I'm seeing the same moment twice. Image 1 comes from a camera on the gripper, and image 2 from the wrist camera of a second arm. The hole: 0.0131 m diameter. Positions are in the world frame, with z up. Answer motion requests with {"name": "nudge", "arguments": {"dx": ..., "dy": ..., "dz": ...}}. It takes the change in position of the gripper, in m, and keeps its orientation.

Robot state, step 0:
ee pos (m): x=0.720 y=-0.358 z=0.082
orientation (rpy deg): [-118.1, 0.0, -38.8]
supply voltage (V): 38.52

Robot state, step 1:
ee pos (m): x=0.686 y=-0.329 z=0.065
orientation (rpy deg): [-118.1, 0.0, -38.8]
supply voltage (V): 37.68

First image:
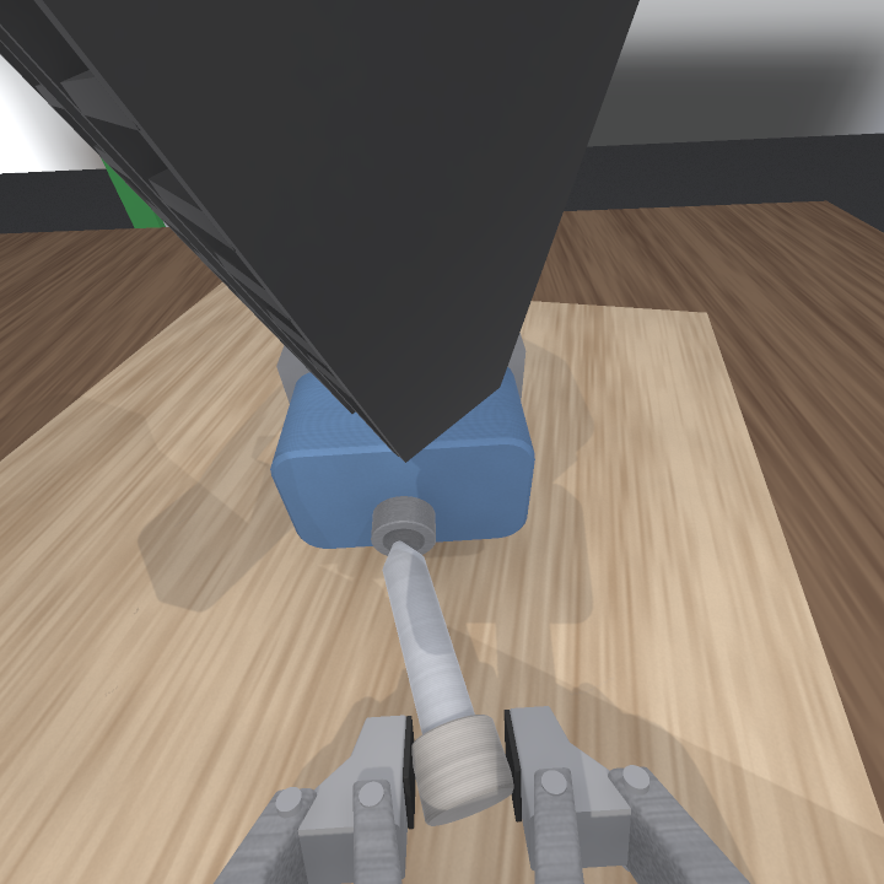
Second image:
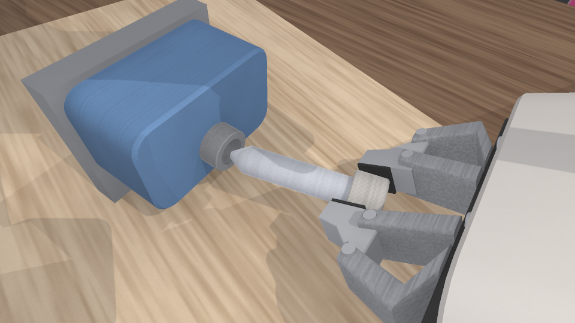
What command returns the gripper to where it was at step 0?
{"name": "nudge", "arguments": {"dx": 0.034, "dy": -0.029, "dz": 0.017}}

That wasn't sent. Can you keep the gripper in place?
{"name": "nudge", "arguments": {"dx": 0.000, "dy": 0.000, "dz": 0.000}}
